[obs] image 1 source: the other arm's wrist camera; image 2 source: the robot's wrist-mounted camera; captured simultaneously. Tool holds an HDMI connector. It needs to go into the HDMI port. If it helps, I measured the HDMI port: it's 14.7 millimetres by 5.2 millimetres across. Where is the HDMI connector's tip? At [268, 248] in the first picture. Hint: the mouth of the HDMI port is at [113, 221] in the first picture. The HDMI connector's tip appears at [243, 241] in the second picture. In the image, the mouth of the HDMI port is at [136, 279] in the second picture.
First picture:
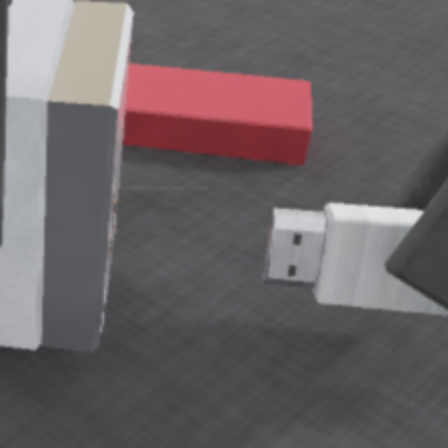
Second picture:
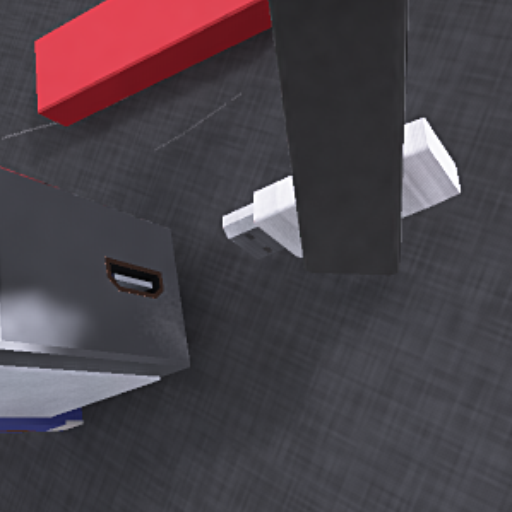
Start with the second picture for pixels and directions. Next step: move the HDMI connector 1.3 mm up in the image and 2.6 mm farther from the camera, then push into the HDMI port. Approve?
No. That move goes the wrong way. Twist the HDMI connector 15° counterclockwise, as seen from its tail end. Move the HDMI connector 1.3 mm up in the image and 2.6 mm closer to the camera. Then guide it straight in.
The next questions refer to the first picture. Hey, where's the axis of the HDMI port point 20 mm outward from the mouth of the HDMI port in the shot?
[223, 231]
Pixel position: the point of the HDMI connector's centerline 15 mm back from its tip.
[355, 256]
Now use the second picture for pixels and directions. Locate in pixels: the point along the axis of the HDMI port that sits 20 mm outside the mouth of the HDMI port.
[204, 251]
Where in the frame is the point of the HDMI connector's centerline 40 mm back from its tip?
[406, 171]
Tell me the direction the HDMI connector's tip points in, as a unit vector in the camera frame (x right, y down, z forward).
[-0.88, 0.30, 0.37]
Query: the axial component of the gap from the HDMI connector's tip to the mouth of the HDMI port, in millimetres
28.4 mm
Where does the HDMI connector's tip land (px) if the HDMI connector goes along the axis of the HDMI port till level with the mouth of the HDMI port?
[145, 282]
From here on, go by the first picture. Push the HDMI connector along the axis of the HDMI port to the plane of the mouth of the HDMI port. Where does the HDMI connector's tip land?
[112, 233]
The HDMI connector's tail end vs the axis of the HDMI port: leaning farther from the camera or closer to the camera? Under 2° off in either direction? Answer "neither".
neither
